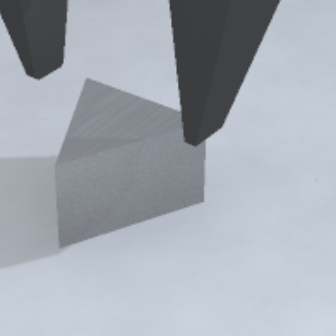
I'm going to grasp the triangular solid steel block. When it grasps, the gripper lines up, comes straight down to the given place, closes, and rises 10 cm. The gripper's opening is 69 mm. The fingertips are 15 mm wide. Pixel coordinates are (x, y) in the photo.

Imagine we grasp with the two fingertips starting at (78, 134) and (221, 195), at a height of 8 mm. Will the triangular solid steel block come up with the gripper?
Yes.
